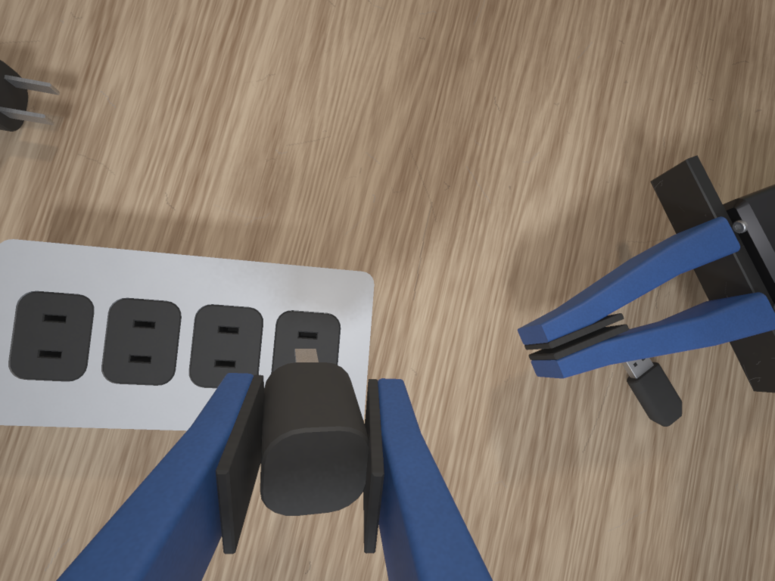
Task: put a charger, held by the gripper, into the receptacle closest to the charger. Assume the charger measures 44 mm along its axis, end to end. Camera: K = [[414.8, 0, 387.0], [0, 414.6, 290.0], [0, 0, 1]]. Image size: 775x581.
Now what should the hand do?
Swing the charger's rear end 6° left and 24° up in the image, pivoting on its tip. Move the charger 2.4 mm up in the image. Then slide it straight in.
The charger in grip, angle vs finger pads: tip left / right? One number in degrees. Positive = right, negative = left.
-11
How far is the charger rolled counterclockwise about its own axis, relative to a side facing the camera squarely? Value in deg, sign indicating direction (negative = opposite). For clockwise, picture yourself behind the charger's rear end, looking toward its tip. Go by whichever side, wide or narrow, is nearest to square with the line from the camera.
-11
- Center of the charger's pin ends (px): x=303, y=368
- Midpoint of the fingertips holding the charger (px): x=315, y=411
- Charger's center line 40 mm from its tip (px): x=315, y=460
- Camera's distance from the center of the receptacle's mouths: 16.6 cm
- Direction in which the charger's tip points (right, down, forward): [-0.25, -0.35, 0.90]
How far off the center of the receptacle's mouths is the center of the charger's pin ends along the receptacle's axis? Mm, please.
Can't tell exactly when looking along the axis: probably 29 to 47 mm. A look from the side would help.
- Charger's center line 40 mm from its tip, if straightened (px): x=297, y=391
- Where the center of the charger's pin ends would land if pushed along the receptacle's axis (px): x=306, y=357
